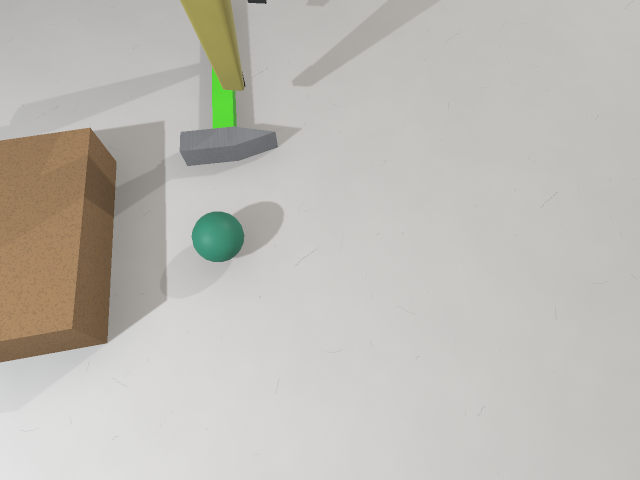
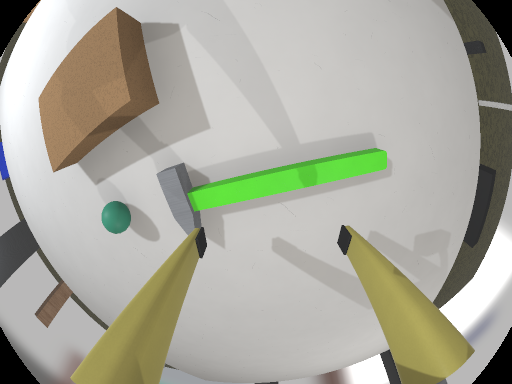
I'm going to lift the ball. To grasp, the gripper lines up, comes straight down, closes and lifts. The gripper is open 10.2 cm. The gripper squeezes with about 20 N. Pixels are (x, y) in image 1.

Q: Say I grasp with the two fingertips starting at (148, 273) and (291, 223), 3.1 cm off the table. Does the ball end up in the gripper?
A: No.
